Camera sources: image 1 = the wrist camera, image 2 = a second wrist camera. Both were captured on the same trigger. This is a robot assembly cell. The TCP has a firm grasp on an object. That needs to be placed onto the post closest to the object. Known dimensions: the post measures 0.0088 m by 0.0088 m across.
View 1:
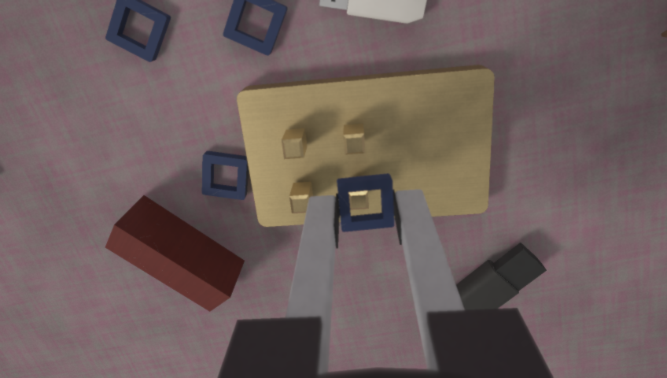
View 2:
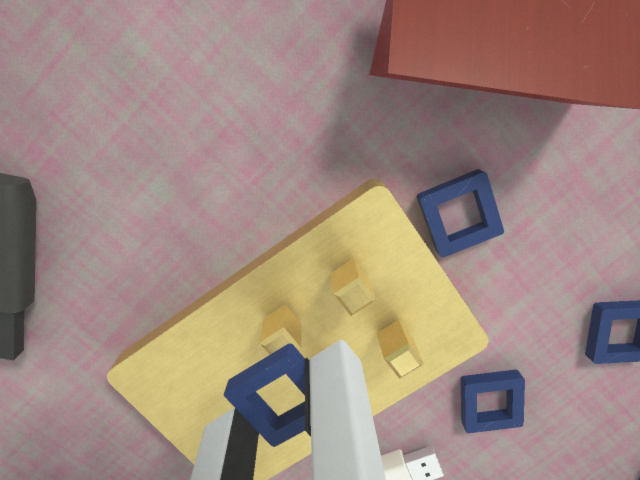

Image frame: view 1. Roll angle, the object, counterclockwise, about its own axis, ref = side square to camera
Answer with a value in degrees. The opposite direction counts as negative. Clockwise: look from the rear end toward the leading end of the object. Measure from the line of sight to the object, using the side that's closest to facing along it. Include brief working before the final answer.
Across its leading end, its midline runs from [338, 202] to [391, 197]
Square to the camera, that would run from [339, 206] to [390, 193]
So it's rolled about 10° clockwise
So: -10
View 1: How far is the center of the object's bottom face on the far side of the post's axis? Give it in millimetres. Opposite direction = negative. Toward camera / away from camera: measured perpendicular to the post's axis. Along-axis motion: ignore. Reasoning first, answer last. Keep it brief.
View 1: leading end at [364, 199], post at [358, 201]
View 2: leading end at [282, 389], post at [280, 347]
Let g be the gap along the axis, d the offset away from view 1's camera, and s the offset to the right in view 1
s ≈ 2.7 mm
In view 1 it looks -0.6 mm out along the axis: 0.43 g + 0.9 d - 0.01 s = -0.6
In view 2 it looks 10.9 mm out along the axis: 0.52 g - 0.66 d + 0.55 s = 10.9
Solving: g = 10.8 mm, d = -5.8 mm
So: -5.8
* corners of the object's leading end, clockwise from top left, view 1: [336, 178], [390, 172], [392, 220], [340, 225]
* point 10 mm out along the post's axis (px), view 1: [359, 211]
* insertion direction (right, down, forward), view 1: [0.06, -0.40, 0.91]
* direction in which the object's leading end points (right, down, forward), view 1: [-0.02, -0.40, 0.92]
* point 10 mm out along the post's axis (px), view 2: [278, 367]
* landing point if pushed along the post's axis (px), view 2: [284, 366]
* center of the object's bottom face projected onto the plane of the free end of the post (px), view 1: [364, 189]
